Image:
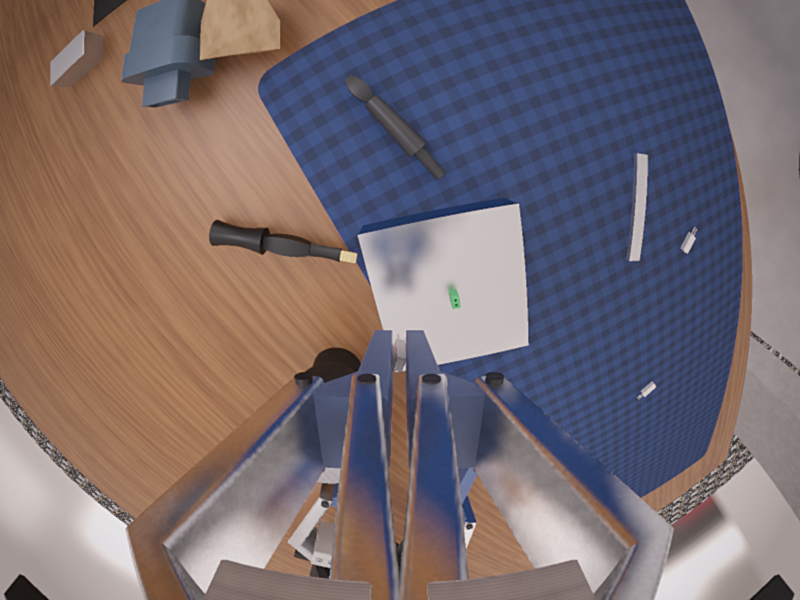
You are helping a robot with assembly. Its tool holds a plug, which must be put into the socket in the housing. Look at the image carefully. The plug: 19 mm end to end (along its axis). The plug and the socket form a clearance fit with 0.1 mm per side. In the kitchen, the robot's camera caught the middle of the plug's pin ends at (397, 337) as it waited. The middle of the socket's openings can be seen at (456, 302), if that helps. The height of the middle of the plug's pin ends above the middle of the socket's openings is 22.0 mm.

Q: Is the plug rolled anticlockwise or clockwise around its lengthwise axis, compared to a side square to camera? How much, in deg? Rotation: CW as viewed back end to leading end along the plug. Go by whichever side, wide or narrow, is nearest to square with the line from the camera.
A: Hard to tell from this view: probably between 33 degrees clockwise and 2 degrees anticlockwise. A closer look or another angle would help.
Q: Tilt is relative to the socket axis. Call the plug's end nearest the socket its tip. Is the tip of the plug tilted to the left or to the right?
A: The tip is tilted to the left.
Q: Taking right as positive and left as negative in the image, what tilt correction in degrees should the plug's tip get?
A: 2°
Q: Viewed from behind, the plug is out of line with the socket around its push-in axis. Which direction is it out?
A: Clockwise
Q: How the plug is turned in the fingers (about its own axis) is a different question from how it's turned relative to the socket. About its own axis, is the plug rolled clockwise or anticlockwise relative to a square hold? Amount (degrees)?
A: Unclear from this view: probably between 40 degrees clockwise and 6 degrees clockwise. I'd look again from closer, or from another side.
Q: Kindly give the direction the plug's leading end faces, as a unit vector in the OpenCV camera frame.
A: [-0.04, -0.40, 0.91]
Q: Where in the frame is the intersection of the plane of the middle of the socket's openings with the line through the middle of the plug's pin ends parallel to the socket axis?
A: (397, 312)
